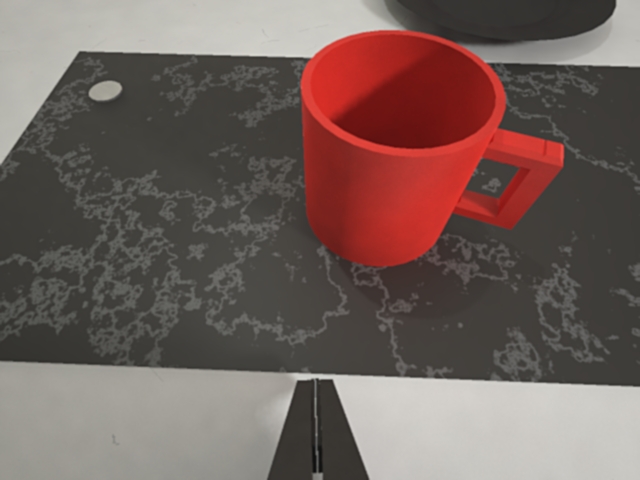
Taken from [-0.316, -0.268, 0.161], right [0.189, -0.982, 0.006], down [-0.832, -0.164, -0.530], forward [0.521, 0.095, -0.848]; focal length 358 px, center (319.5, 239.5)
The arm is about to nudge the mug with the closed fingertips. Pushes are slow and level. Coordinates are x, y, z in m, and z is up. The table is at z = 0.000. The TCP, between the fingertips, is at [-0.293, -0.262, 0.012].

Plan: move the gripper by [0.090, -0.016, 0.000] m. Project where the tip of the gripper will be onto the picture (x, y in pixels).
[380, 213]

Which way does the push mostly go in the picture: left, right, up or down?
up

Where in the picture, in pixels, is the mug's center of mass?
[395, 168]

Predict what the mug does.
It slides along with almost no turn.
